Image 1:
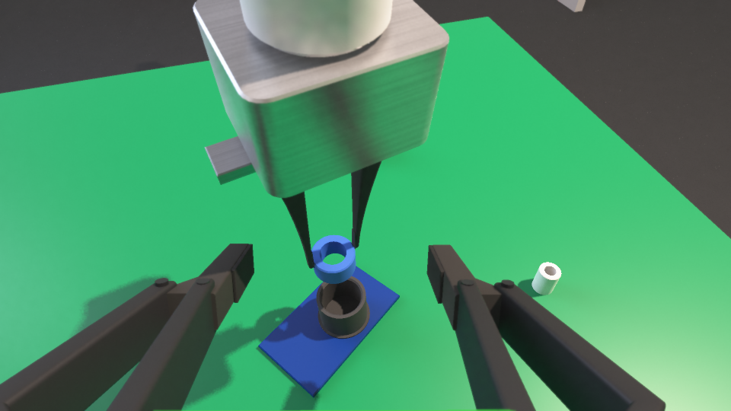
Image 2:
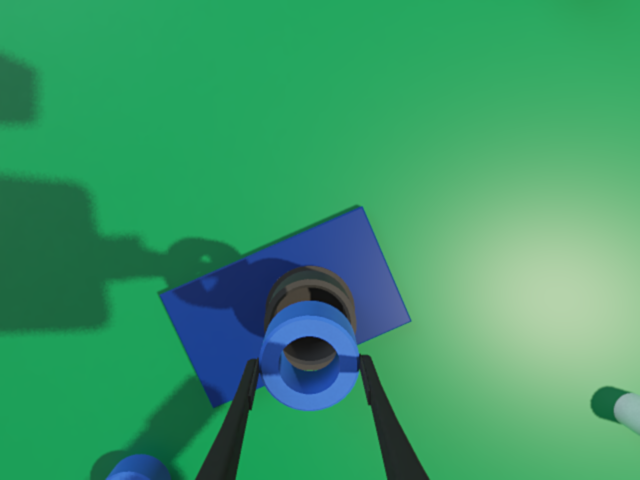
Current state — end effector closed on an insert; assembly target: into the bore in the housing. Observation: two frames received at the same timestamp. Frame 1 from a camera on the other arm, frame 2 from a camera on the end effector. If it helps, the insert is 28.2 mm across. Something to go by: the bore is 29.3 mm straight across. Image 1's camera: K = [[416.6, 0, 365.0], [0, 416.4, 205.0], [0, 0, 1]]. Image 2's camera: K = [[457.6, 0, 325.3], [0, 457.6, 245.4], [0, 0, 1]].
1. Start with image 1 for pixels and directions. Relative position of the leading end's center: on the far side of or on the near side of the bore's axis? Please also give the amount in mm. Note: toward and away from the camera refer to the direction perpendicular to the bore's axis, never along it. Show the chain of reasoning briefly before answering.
Image 1: leading end at (334, 264), bore at (341, 295)
Image 2: leading end at (310, 344), bore at (310, 325)
Let g be the gap along the axis, d the offset away from image 1's camera, and s the offset to the right in image 1
s ≈ -1.0 mm
In image 1 it looks 20.6 mm out along the axis: 0.51 g + 0.86 d = 20.6
In image 2 it looks 6.0 mm out along the axis: 0.24 g - 0.93 d + 0.28 s = 6.0
Solving: g = 36.1 mm, d = 2.6 mm
Final answer: 2.6 mm to the far side

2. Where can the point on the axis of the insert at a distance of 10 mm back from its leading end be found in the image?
(333, 256)

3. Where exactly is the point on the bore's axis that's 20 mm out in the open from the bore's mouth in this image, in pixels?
(338, 280)

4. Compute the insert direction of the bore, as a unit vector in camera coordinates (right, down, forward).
[0.04, 0.67, 0.74]

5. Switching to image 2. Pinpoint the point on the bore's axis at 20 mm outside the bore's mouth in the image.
(310, 339)

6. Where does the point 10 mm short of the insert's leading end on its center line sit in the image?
(309, 358)

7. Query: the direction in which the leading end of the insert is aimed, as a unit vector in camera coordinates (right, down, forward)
[-0.02, -0.17, 0.99]

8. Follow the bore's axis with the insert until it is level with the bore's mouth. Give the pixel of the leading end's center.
(309, 318)

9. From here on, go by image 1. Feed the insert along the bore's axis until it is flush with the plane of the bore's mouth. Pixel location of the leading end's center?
(339, 292)

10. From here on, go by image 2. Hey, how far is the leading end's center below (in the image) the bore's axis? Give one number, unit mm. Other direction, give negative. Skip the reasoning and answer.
-2.8
